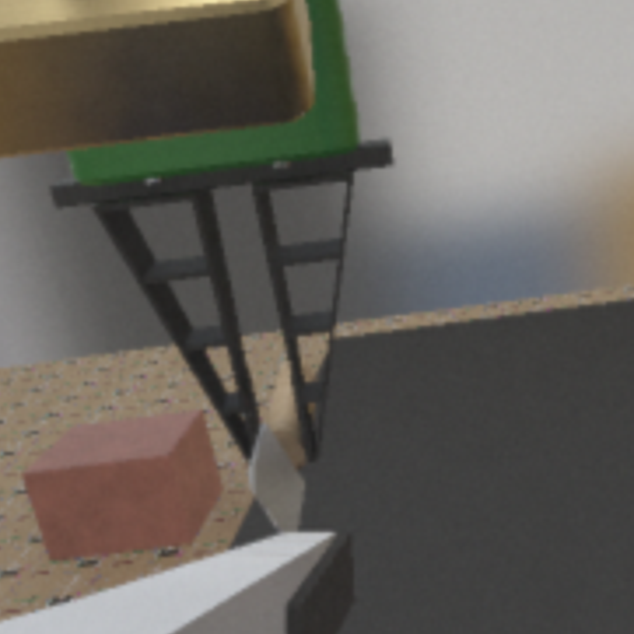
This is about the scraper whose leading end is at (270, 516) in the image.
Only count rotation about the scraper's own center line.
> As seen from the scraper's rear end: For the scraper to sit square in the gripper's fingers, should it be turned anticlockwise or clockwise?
anticlockwise
